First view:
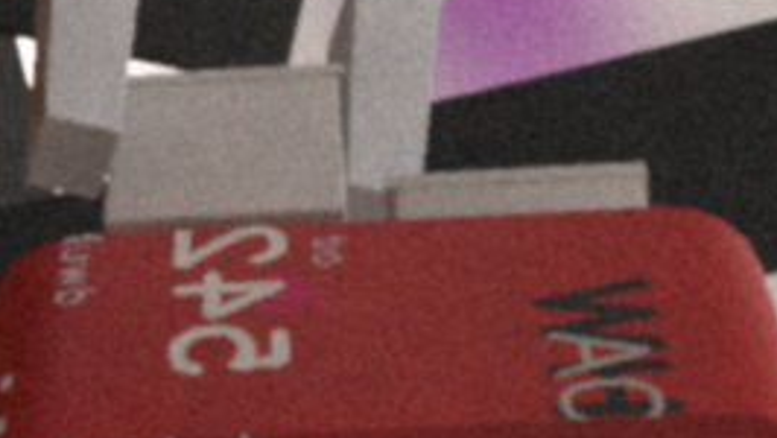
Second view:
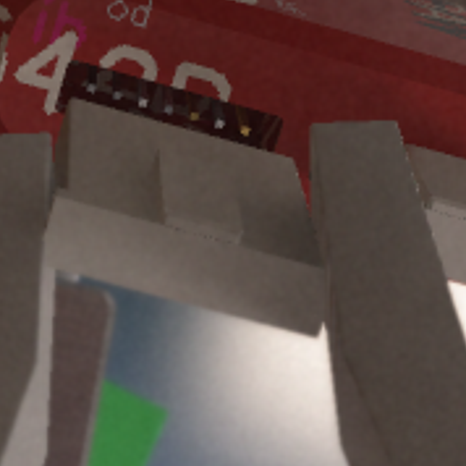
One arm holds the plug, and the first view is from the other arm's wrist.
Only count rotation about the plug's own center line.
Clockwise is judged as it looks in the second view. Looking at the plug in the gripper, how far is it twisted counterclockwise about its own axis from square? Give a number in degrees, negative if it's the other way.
-19
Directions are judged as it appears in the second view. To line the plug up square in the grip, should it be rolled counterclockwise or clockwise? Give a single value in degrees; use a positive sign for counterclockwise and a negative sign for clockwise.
19
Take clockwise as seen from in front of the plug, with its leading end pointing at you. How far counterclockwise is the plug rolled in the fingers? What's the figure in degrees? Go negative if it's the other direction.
19
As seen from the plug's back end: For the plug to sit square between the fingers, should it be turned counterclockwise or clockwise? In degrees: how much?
Counterclockwise, 19°
